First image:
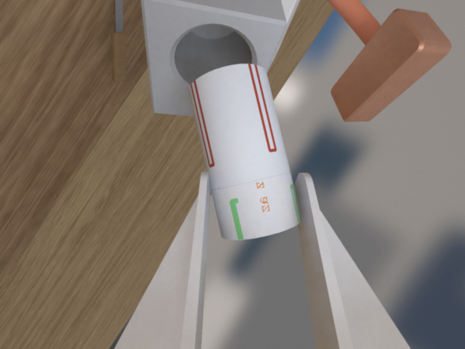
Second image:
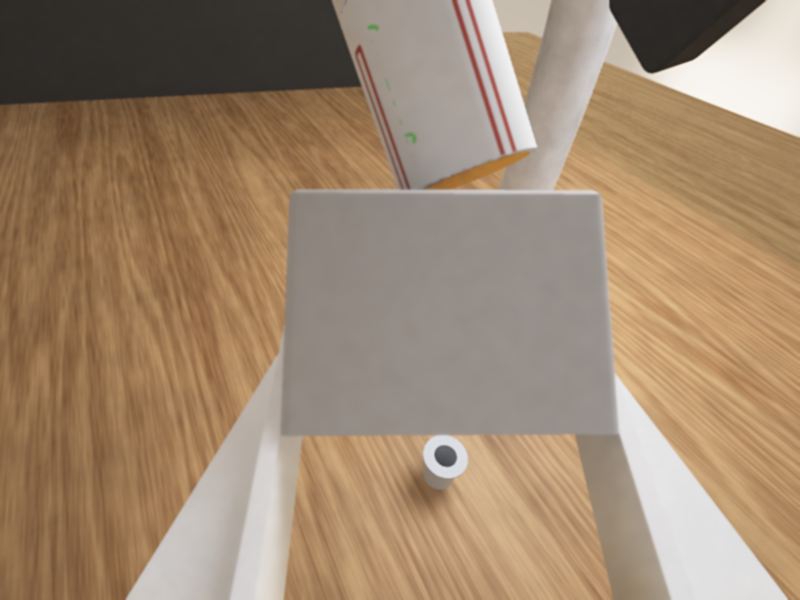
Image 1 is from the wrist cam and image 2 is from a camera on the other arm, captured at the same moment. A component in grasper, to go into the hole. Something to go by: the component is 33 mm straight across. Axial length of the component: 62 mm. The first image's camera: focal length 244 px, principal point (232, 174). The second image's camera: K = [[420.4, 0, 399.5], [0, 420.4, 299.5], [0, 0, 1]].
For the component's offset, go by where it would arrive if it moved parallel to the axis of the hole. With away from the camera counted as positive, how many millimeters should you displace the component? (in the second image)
4.9 mm
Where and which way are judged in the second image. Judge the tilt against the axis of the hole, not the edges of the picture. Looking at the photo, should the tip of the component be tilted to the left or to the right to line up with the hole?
To the left.
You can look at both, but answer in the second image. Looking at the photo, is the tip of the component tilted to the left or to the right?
To the right.
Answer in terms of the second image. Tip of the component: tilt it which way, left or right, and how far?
17° to the left
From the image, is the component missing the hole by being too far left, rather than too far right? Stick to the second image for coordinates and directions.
No
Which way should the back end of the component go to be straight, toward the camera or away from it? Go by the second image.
Away from the camera, by 19°.
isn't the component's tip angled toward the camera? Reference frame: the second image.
no
